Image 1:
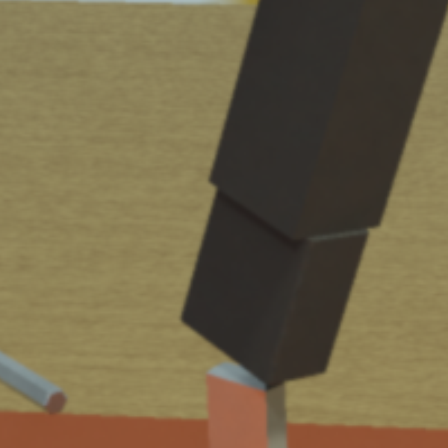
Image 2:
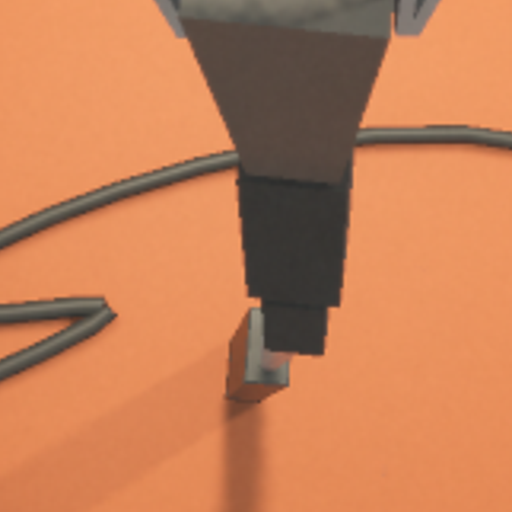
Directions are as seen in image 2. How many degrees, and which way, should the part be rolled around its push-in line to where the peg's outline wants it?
4° counterclockwise.
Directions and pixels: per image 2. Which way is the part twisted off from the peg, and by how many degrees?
Clockwise, 4°
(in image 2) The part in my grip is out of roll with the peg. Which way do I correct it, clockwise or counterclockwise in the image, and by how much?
Counterclockwise, by 4°.
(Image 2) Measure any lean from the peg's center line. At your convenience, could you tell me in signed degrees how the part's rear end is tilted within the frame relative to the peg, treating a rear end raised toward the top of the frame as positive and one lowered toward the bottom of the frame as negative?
+16°
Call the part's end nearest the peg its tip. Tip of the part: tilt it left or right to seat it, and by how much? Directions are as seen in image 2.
Left by 6°
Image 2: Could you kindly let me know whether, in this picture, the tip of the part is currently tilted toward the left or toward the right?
The tip is tilted toward the right.
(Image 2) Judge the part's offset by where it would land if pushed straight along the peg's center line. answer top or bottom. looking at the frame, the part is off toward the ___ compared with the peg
top
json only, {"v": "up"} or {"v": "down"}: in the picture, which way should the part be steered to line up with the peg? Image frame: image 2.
{"v": "down"}
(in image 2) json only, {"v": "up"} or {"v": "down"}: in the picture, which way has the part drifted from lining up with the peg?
{"v": "up"}
